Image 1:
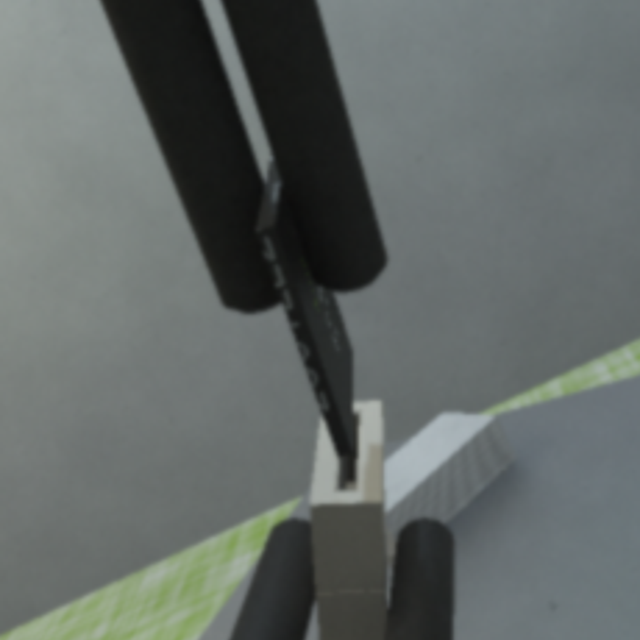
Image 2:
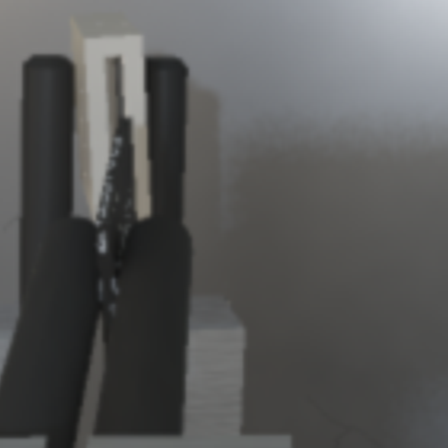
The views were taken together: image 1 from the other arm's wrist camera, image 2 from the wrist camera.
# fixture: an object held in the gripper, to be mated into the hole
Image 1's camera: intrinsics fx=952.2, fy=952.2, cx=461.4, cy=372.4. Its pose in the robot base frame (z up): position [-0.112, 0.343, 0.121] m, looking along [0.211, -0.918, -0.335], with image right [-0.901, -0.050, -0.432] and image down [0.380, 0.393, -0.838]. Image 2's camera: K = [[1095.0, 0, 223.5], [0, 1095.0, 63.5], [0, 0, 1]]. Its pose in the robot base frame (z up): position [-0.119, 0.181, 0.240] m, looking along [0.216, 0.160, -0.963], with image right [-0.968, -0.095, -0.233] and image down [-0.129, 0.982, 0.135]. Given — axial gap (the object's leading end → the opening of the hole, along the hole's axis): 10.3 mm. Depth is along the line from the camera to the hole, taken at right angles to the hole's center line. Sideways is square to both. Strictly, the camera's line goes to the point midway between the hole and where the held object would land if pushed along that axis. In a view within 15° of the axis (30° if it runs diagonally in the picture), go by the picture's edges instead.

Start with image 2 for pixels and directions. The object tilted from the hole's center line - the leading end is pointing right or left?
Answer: right

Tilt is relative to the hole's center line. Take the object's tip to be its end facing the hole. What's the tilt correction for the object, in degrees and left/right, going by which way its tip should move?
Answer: 15.6° left

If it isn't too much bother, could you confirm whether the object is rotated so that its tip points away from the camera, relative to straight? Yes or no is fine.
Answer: No

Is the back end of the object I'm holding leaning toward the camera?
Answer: No.

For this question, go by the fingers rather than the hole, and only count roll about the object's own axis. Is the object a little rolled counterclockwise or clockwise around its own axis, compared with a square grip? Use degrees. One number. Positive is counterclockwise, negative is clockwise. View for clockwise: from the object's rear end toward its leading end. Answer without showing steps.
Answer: 0.0

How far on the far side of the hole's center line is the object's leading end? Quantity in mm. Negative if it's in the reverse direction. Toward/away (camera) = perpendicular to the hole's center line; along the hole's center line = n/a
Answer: 6

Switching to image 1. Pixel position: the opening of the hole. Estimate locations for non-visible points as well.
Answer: x=349, y=447

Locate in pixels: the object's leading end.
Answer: x=346, y=401

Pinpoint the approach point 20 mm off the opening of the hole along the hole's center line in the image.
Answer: x=343, y=317

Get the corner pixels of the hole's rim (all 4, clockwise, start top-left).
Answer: x=343, y=411, x=360, y=410, x=356, y=489, x=337, y=490

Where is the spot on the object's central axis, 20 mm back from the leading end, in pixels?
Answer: x=302, y=272

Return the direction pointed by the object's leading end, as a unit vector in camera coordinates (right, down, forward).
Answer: [0.20, 0.80, 0.56]

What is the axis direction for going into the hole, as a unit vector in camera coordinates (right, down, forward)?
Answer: [0.00, 0.92, 0.39]

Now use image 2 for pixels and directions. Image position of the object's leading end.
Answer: x=129, y=185

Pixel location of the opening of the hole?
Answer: x=118, y=130

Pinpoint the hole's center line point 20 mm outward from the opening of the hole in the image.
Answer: x=134, y=162

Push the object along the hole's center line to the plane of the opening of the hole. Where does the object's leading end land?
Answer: x=121, y=168

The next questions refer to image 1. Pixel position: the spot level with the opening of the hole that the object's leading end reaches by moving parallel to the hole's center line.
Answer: x=349, y=468
